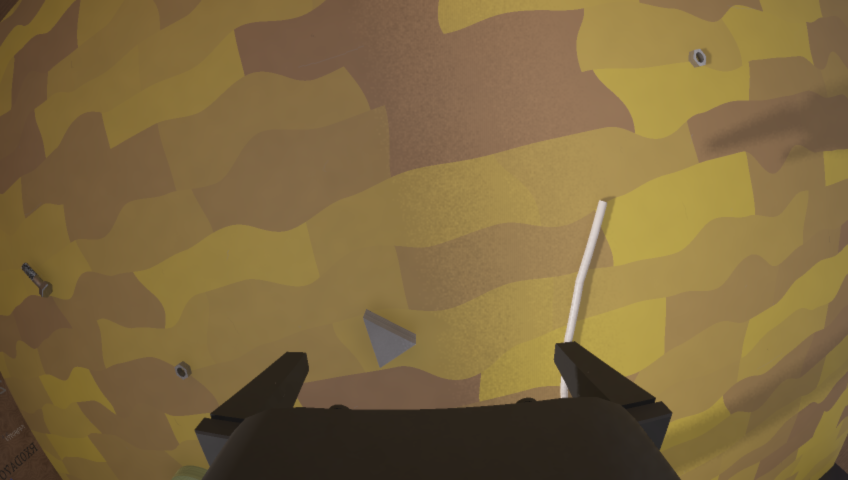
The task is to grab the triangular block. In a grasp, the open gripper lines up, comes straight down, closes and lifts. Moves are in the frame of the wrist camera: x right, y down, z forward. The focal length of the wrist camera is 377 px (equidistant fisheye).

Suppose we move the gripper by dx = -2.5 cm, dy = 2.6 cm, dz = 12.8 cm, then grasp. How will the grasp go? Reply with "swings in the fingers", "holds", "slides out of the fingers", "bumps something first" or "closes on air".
holds
